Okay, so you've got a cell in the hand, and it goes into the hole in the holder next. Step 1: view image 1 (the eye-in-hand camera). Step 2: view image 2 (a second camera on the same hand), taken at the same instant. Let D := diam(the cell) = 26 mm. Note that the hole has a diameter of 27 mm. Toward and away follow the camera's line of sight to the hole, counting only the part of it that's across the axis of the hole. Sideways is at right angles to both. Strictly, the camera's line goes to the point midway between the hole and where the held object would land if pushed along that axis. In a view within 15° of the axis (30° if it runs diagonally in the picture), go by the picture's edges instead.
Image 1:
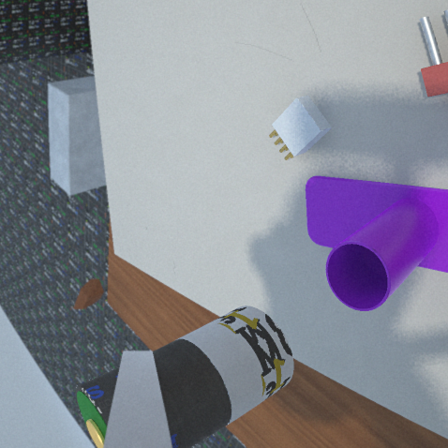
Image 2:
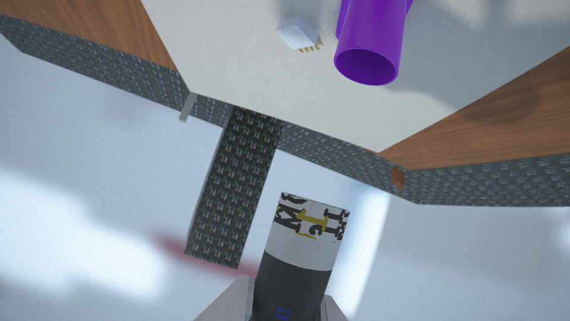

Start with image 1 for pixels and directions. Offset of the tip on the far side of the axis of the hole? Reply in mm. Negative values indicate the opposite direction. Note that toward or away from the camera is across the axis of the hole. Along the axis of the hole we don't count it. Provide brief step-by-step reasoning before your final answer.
Image 1: tip at (260, 347), hole at (356, 277)
Image 2: tip at (315, 201), hole at (365, 68)
Let g be the gap along the axis, d the offset away from image 1's camera, and s the offset downward in image 1
s ≈ -1.4 mm
In image 1 it looks 32.4 mm out along the axis: 0.61 g + 0.79 d + 0.01 s = 32.4
In image 2 it looks -5.4 mm across the axis (right is positive): 0.66 d + 0.75 s = -5.4
Solving: g = 61.7 mm, d = -6.6 mm
So: -6.6
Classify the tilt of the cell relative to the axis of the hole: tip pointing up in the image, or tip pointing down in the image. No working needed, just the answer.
down
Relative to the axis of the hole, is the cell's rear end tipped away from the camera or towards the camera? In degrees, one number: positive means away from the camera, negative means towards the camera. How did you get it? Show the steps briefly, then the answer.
If it were straight, the cell would be seen about 53° from end-on
It's seen about 57° from end-on
Its rear end leans 57 - 53 = 4° away from the camera, so its tip points towards the camera
So: 4
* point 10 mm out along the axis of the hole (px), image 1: (343, 288)
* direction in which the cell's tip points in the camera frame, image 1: [0.85, -0.27, 0.45]
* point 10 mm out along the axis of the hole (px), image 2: (361, 87)
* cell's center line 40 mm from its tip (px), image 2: (284, 301)
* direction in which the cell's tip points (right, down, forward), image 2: [0.28, -0.95, 0.11]
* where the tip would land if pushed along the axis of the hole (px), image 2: (354, 60)
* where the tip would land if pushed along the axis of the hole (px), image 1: (365, 265)
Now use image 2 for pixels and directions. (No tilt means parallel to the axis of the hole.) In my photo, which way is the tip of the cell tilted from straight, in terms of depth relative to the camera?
Toward the camera
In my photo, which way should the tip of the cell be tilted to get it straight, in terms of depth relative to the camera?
Away from the camera
